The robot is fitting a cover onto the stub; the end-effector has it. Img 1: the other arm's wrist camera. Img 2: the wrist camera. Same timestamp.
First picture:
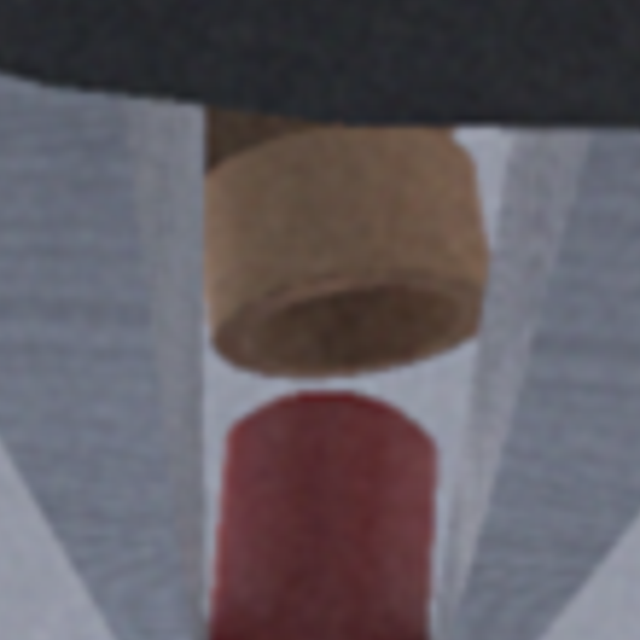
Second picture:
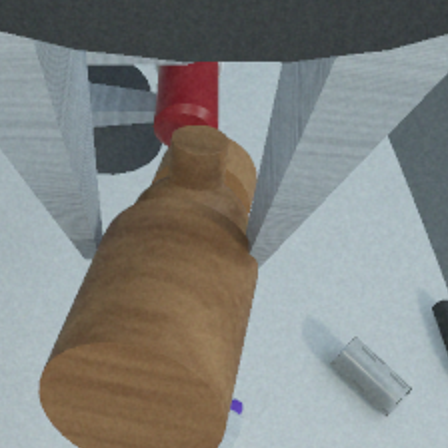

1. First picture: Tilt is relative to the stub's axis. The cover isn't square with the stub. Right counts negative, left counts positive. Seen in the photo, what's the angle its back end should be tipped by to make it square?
-12°
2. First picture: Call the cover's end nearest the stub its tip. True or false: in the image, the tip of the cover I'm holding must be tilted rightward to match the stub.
False
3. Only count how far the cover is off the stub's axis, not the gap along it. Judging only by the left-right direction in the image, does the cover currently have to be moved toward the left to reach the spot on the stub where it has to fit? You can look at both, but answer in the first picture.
Yes
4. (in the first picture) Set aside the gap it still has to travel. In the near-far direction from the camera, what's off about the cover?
It's too far from the camera.
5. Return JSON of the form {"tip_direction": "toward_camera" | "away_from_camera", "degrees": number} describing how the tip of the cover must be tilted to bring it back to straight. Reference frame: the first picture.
{"tip_direction": "toward_camera", "degrees": 10}
